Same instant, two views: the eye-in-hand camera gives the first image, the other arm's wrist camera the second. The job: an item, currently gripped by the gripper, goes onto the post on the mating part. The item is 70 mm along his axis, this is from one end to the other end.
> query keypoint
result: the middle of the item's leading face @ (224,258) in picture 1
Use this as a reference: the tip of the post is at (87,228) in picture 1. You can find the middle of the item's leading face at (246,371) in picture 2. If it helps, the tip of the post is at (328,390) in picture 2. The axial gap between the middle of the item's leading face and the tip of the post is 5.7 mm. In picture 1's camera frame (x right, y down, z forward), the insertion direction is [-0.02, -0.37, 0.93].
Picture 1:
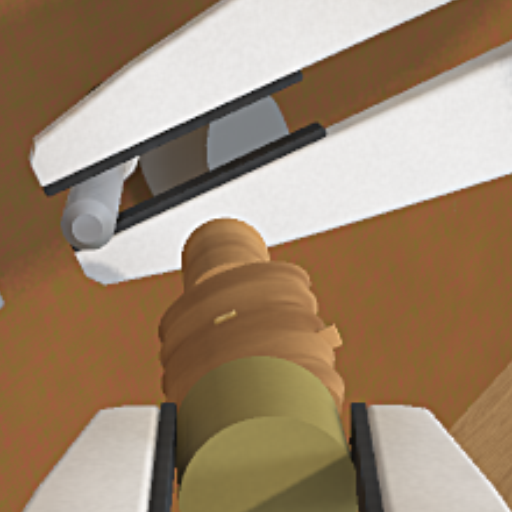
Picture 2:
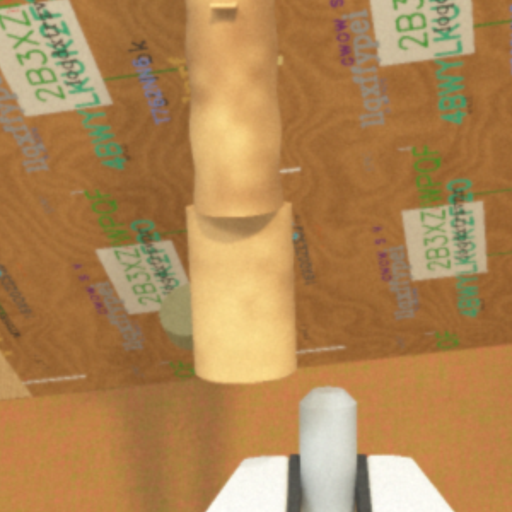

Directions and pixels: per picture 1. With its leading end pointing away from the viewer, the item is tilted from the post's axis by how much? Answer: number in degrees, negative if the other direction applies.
+1

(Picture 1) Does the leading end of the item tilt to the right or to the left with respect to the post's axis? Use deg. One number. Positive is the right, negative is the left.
-3
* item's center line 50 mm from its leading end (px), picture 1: (253,412)
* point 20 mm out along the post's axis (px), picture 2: (327,233)
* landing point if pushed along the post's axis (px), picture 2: (246,420)
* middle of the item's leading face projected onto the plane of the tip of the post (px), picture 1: (224,245)

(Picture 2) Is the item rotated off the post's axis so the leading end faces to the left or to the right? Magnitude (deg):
right, 1 degree

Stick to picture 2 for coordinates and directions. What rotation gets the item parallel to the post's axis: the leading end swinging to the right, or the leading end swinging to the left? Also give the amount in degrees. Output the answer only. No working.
left, 1 degree
